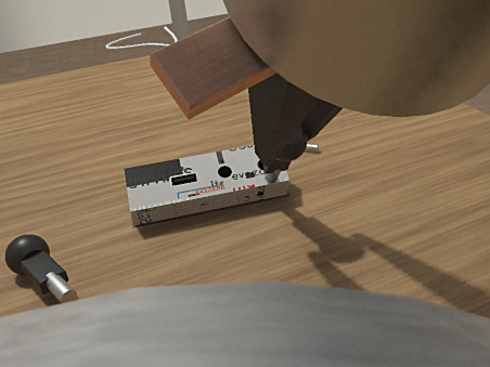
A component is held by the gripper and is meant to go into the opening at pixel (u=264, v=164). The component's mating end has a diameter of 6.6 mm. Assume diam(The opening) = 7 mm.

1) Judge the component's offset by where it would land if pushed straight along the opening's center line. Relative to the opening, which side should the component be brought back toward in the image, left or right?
Left
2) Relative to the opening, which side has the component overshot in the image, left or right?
Right
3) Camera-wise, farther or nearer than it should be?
Nearer
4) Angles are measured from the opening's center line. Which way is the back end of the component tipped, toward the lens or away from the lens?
Toward the lens
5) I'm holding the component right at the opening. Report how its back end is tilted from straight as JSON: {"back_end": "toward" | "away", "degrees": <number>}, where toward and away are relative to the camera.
{"back_end": "toward", "degrees": 6}
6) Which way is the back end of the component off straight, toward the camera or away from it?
Toward the camera, by 6°.
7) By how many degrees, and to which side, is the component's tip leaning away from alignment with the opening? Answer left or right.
6 degrees, left
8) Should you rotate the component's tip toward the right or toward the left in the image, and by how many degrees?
Toward the right, 6°
